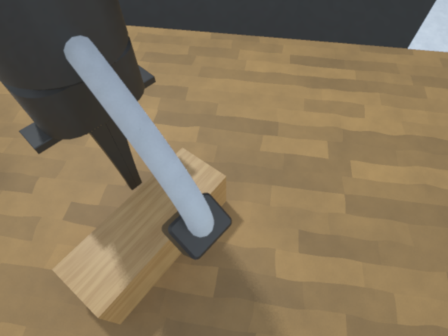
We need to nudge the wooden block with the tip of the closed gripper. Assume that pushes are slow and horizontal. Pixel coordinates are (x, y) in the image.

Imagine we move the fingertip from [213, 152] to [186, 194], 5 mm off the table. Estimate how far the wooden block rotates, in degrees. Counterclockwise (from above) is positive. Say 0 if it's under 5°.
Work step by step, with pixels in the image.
In the image, it goes mostly down.
The center of mass is at [153, 229]. Projected to the push's height, it's at [157, 236].
The push's line passes through the center of mass.
Pushing down, through the center of mass, slides it with almost no turn.
Answer: 0
